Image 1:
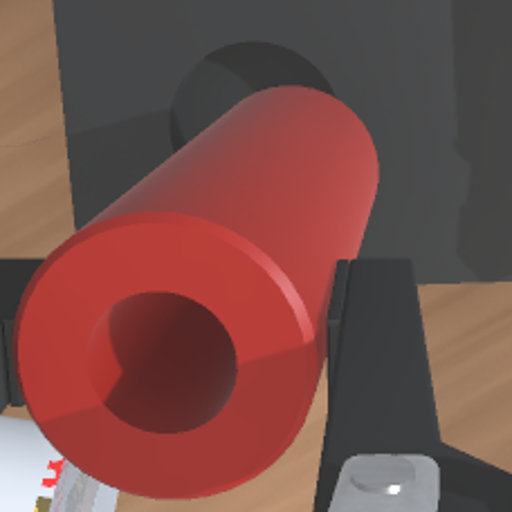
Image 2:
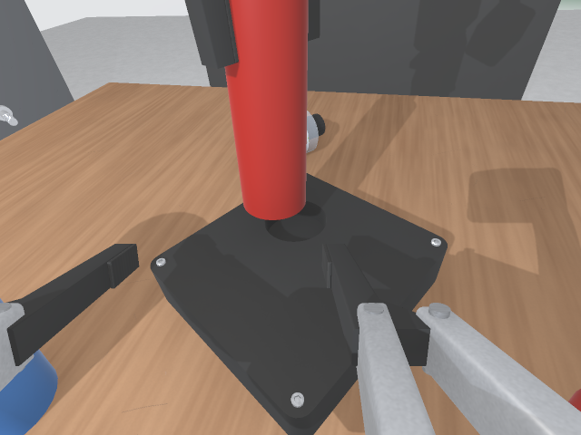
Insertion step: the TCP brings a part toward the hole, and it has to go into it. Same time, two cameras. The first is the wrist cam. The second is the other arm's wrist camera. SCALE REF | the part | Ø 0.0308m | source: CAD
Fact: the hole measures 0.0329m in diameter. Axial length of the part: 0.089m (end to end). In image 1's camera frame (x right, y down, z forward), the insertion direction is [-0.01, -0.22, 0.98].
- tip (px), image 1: [292, 171]
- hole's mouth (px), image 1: [255, 127]
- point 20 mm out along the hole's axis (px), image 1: [241, 148]
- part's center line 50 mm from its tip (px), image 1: [238, 250]
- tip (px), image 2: [274, 200]
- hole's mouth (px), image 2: [295, 219]
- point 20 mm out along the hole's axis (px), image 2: [293, 188]
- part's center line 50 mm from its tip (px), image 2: [268, 98]
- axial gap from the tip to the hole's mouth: 14.9 mm
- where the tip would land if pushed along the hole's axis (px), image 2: [277, 222]
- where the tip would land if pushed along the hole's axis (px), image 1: [299, 154]
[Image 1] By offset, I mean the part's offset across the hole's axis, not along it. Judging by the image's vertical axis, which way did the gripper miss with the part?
Down
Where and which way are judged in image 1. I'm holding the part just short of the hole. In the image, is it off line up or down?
down
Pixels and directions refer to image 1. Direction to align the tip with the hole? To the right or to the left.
left
